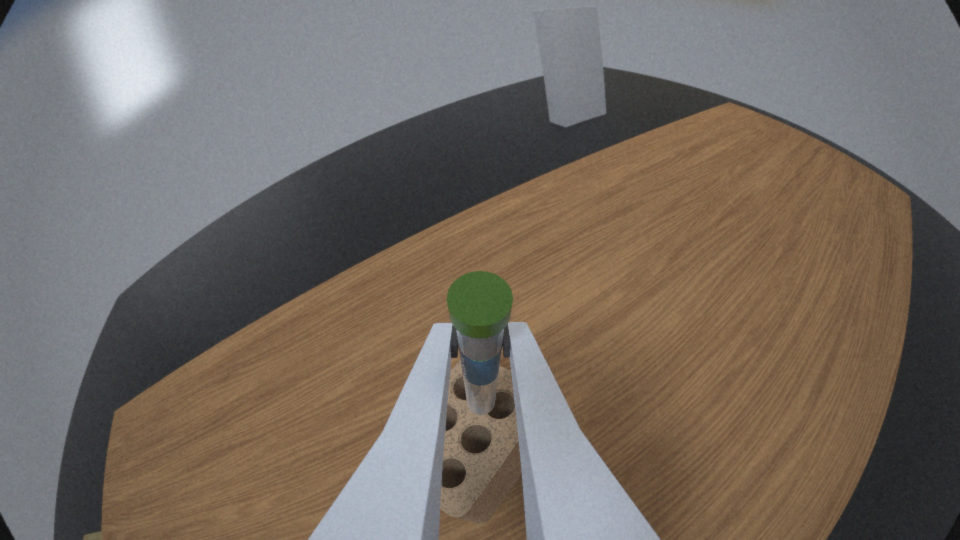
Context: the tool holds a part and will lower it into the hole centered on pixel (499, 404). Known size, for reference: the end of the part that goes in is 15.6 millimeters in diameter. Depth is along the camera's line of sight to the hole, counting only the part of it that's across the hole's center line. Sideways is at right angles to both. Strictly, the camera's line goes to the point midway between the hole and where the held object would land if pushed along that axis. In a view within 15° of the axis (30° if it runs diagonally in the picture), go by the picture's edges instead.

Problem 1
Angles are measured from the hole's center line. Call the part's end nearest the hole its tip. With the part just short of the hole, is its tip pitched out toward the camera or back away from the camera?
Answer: Back away from the camera

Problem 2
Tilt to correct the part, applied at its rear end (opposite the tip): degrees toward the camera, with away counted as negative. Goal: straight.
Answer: -12°

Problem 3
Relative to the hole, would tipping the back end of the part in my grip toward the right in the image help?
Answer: No

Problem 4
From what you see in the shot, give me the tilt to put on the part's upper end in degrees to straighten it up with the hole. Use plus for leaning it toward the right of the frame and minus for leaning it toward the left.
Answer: -8°

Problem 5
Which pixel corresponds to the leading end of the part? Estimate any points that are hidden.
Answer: (481, 402)

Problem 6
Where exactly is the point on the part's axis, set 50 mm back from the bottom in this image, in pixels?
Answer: (480, 371)

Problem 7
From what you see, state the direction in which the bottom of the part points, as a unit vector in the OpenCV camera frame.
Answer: [0.01, 0.62, 0.78]

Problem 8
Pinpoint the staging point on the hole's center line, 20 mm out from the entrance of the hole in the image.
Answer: (493, 390)

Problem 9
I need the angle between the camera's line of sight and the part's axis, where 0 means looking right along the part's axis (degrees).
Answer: 16°

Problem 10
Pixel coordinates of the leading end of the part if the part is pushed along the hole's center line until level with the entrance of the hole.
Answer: (484, 409)
